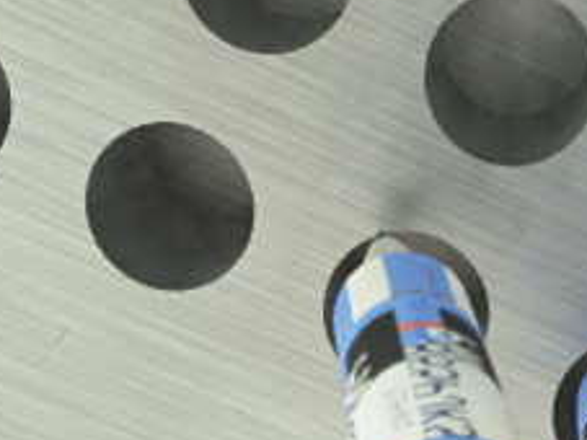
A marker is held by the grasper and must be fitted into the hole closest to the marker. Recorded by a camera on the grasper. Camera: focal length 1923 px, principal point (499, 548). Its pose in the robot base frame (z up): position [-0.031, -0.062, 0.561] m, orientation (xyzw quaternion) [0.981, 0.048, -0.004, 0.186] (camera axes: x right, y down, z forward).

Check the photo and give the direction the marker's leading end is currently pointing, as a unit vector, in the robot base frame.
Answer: [-0.15, 0.03, -0.99]

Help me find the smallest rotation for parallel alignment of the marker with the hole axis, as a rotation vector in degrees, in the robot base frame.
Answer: [-2, -8, 0]

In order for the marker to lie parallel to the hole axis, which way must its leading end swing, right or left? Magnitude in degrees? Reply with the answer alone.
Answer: right, 8 deg

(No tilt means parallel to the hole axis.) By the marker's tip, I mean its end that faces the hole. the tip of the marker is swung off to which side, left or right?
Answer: left

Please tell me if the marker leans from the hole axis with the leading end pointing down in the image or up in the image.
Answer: up

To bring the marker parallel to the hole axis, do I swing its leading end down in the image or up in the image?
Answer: down

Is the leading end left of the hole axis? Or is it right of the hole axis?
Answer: left

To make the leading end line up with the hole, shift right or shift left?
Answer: right

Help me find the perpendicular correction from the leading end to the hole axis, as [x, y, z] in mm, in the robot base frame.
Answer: [3.8, -11.4, 0.0]

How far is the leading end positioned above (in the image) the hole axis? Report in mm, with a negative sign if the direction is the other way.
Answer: 11.7

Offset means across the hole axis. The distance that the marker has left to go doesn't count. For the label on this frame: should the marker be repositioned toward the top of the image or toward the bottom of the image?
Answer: Bottom

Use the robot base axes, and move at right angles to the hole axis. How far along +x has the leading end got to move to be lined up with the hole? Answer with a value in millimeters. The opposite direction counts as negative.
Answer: 3.8

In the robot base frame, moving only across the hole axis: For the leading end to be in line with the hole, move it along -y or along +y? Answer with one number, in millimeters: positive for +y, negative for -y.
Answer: -11.4
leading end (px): (381, 236)
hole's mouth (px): (406, 313)
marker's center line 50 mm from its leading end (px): (410, 352)
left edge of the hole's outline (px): (322, 313)
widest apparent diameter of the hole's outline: 168 px
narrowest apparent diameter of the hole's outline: 161 px
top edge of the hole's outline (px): (404, 230)
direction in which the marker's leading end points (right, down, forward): [-0.12, -0.40, 0.91]
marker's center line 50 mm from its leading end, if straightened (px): (343, 335)
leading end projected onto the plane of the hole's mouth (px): (384, 228)
